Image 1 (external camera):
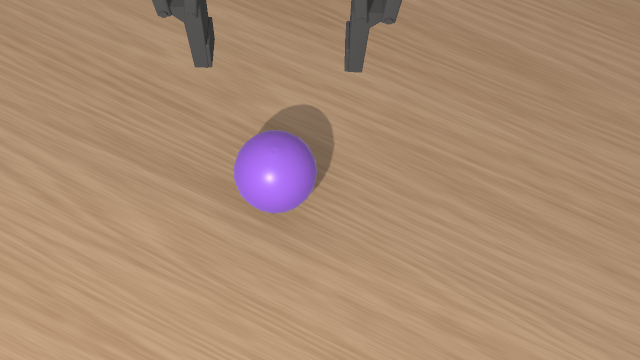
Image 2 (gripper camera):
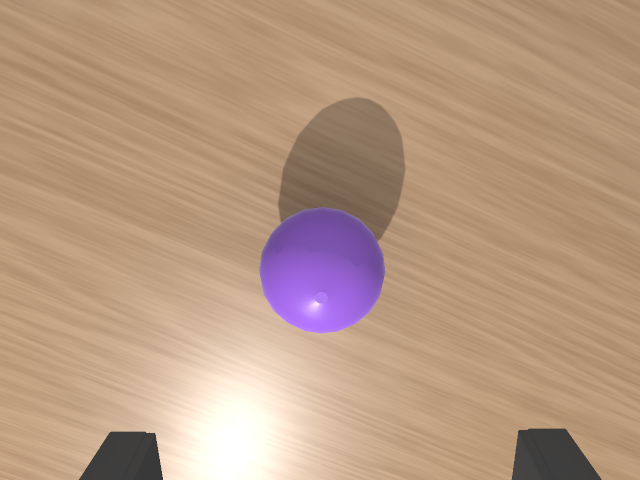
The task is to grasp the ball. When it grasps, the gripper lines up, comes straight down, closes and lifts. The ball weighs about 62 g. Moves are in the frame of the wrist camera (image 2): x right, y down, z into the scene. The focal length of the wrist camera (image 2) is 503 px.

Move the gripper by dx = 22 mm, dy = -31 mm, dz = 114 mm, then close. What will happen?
A finger hits the ball on the way in.

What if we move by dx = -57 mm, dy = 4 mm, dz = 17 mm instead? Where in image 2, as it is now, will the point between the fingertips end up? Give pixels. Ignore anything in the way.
(112, 451)
